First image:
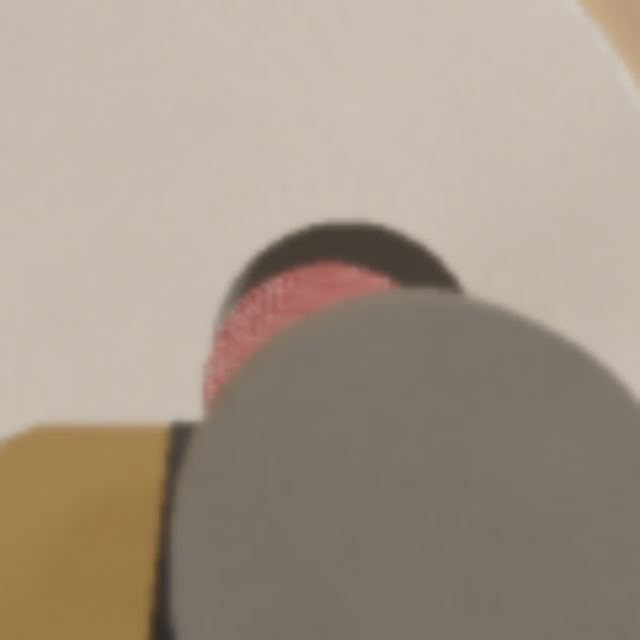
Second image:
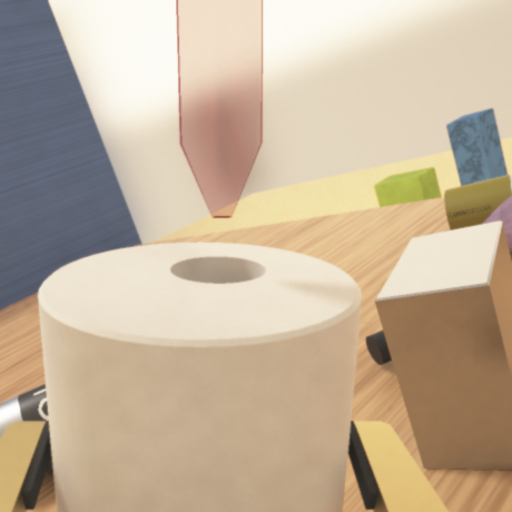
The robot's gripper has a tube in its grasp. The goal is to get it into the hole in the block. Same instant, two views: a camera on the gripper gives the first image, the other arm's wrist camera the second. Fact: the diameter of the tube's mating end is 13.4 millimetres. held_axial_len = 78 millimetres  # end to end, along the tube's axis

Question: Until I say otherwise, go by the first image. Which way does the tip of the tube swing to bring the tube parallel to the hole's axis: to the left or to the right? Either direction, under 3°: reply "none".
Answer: right

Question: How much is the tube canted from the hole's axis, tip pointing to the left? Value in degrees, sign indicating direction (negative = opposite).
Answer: 4

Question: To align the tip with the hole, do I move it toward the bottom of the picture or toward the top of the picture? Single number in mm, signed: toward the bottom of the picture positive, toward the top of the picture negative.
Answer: 0

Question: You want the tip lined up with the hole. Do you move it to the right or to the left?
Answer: right

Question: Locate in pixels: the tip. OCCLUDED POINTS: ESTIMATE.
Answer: (318, 374)

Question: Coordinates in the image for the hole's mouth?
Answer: (346, 358)

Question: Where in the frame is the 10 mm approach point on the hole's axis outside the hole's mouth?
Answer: (344, 371)

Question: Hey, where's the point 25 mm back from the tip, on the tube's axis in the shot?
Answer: (341, 413)

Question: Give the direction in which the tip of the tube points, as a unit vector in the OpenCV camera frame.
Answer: [-0.06, 0.15, 0.99]

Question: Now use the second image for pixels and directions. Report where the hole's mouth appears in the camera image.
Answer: (217, 268)

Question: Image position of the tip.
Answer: (222, 217)

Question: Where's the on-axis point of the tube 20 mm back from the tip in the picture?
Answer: (220, 91)

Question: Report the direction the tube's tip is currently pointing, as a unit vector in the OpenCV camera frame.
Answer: [0.02, 0.97, 0.24]

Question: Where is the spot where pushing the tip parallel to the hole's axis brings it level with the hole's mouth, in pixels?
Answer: (221, 271)

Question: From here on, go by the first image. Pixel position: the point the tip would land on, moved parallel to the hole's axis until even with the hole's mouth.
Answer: (321, 361)

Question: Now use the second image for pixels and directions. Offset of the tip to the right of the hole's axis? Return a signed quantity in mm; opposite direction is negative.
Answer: 1
